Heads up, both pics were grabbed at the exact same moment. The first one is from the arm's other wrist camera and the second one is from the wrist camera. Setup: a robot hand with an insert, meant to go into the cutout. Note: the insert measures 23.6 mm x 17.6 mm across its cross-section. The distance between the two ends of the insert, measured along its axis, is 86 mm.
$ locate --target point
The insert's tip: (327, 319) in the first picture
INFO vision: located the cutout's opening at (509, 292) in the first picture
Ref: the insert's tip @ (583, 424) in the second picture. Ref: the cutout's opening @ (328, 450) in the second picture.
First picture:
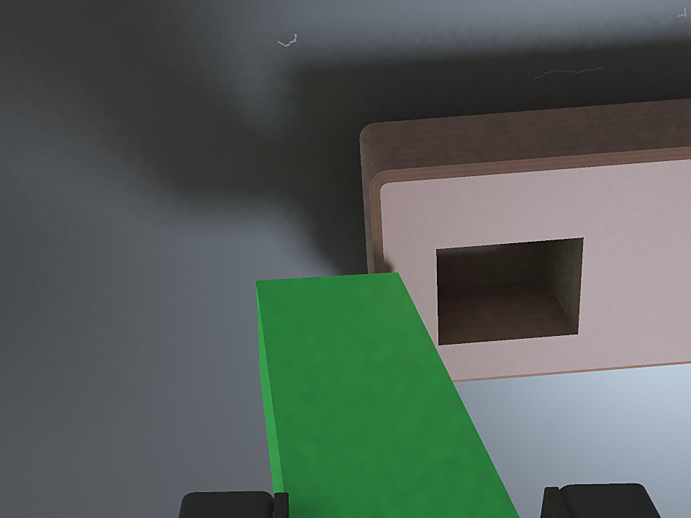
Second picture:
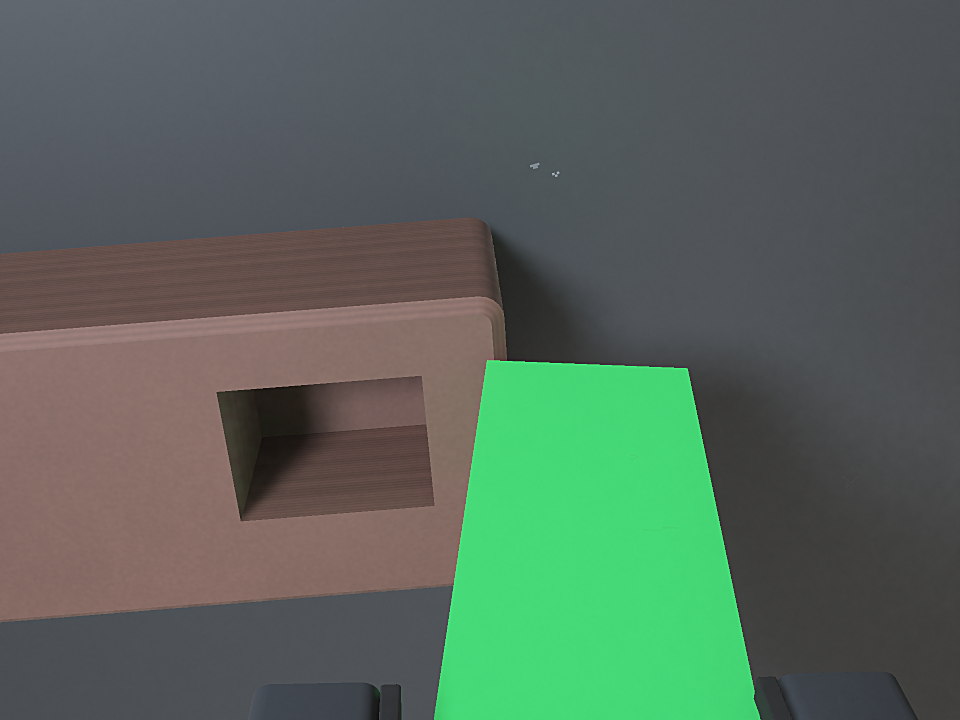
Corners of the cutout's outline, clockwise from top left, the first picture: (436, 249), (583, 237), (578, 334), (438, 345)
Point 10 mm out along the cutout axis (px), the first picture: (522, 321)
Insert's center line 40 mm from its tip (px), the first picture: (369, 469)
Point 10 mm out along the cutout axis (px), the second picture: (322, 494)
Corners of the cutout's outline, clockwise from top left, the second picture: (216, 391), (421, 375), (434, 505), (240, 521)
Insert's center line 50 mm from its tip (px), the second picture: (589, 714)
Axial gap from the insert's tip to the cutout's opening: 1.4 mm
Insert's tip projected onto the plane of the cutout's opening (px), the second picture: (581, 418)
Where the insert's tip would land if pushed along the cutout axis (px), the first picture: (326, 315)

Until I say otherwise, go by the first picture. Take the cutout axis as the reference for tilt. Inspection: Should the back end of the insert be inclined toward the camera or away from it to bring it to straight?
The back end should be inclined 2° toward the camera.

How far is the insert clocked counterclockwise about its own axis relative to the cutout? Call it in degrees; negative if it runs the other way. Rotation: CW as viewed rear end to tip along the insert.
-4

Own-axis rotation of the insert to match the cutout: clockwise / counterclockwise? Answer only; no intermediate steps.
Counterclockwise

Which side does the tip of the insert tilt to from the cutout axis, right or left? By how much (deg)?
Left, 6°

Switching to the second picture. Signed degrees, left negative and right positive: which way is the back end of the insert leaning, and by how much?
-6°

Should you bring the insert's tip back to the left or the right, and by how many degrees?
The left, 6°
